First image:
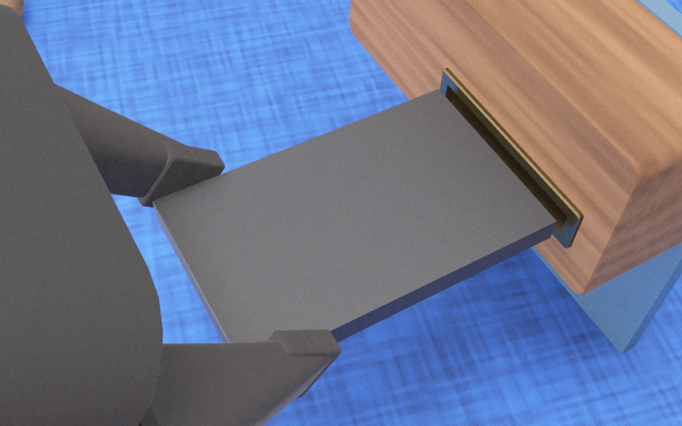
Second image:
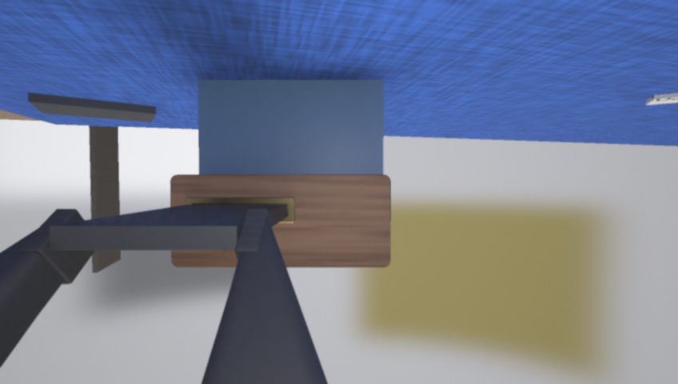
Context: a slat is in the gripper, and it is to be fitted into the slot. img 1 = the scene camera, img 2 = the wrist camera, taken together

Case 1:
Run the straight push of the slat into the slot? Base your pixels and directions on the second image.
Yes. It's lined up and straight, so slide it straight in.
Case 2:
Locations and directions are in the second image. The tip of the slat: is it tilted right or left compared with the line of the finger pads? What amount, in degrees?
0°
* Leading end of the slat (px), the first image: [492, 159]
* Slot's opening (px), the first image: [501, 155]
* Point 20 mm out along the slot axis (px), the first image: [433, 185]
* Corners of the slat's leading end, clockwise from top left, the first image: [438, 88], [557, 221], [550, 237], [435, 106]
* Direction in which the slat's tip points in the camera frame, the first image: [0.87, -0.38, 0.33]
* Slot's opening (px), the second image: [239, 210]
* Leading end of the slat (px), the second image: [238, 210]
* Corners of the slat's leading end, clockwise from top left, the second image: [189, 204], [286, 204], [286, 217], [189, 217]
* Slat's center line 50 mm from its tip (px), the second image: [192, 223]
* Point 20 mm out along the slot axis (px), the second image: [225, 214]
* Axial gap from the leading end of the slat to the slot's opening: 3 mm
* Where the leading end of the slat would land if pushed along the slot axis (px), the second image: [239, 210]
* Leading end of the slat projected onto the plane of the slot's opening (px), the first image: [501, 155]
